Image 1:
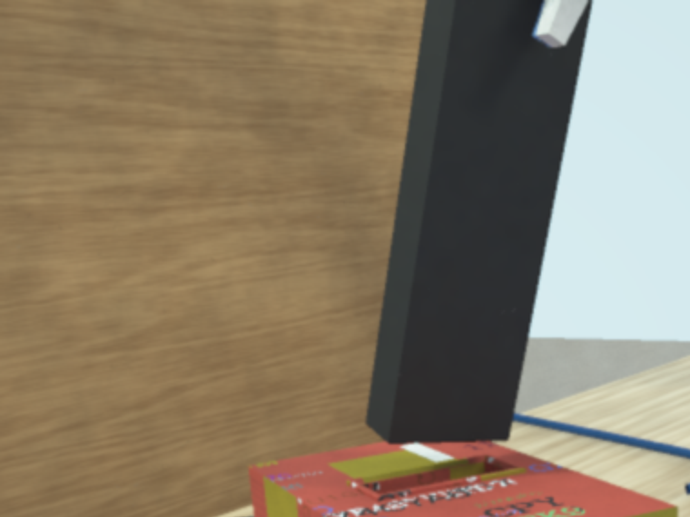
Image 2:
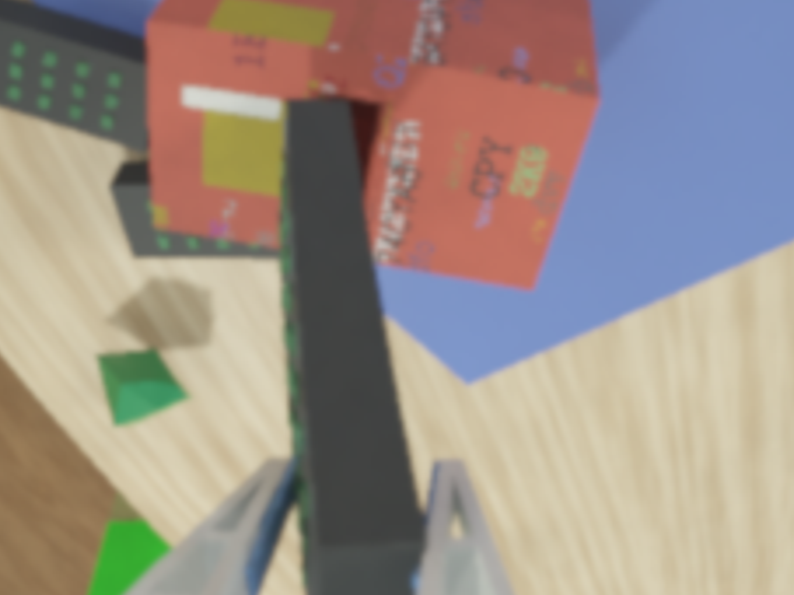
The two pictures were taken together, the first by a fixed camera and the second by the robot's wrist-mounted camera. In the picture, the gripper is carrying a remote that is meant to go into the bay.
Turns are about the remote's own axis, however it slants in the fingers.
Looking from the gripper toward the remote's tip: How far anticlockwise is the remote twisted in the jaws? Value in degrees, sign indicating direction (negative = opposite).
-11
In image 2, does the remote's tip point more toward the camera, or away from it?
Away
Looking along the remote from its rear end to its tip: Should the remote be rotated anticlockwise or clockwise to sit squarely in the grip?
Anticlockwise
